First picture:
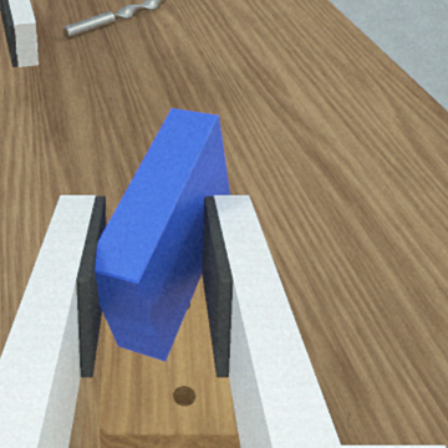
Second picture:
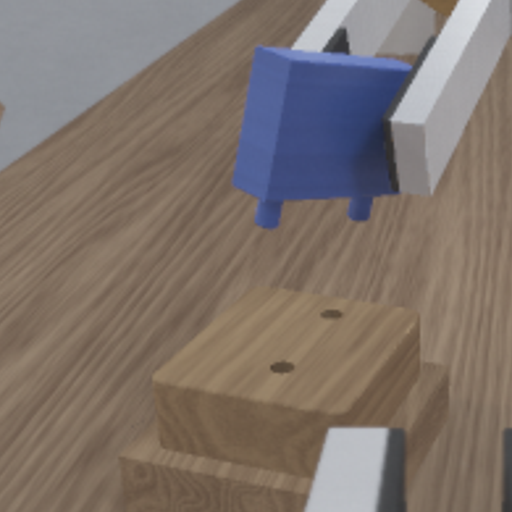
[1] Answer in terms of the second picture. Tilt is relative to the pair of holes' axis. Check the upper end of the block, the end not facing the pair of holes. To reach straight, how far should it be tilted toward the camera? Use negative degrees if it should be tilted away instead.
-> 4°
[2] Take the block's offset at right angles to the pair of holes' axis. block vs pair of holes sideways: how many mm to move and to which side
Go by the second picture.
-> 2.5 mm, left
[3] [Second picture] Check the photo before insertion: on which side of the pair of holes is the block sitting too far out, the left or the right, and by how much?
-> The right, 2.5 mm
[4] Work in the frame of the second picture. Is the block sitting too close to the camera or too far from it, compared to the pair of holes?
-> Too far
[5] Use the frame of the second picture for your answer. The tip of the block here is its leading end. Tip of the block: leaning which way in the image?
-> Left
